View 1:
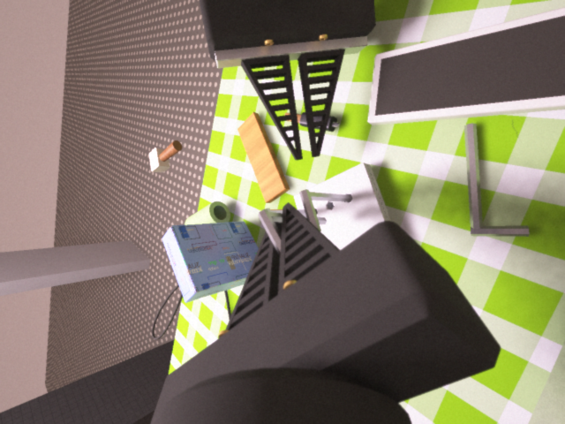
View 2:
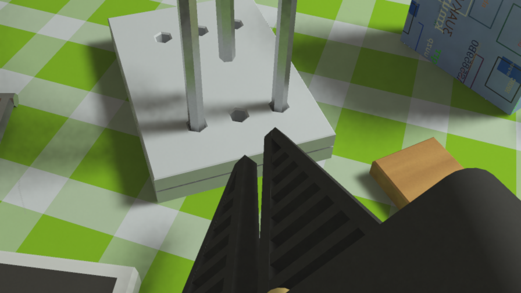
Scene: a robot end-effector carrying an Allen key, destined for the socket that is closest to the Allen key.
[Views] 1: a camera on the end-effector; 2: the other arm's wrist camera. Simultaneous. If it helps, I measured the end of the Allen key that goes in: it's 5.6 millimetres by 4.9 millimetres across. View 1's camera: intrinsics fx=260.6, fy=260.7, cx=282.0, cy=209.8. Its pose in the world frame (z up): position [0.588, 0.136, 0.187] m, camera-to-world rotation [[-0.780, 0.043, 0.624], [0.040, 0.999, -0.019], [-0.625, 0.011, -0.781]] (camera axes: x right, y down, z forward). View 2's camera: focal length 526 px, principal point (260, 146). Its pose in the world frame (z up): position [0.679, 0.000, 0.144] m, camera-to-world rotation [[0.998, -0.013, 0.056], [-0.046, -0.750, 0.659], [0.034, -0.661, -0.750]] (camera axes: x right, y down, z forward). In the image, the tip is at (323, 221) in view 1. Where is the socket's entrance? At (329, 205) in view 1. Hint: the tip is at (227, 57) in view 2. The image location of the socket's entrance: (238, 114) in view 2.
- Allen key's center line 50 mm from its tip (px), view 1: (278, 217)
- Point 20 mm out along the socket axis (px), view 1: (315, 205)
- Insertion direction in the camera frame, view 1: [0.62, -0.01, 0.78]
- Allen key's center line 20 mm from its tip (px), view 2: (225, 10)
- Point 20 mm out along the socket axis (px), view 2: (238, 71)
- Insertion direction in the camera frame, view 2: [-0.03, 0.66, 0.75]
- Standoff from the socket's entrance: 16.5 mm
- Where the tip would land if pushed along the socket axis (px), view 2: (228, 93)
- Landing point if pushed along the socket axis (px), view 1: (334, 220)
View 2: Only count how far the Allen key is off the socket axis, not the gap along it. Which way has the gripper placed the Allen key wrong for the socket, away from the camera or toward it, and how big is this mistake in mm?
Away from the camera, 11.1 mm.
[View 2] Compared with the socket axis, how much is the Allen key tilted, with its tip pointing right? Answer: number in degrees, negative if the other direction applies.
1
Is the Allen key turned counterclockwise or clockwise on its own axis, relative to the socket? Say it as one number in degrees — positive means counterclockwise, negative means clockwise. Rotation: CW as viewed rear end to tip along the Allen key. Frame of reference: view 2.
19
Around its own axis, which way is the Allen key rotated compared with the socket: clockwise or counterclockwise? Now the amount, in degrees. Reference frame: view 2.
Counterclockwise, 19°
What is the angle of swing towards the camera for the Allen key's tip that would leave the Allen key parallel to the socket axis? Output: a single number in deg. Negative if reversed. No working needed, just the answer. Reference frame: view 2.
5
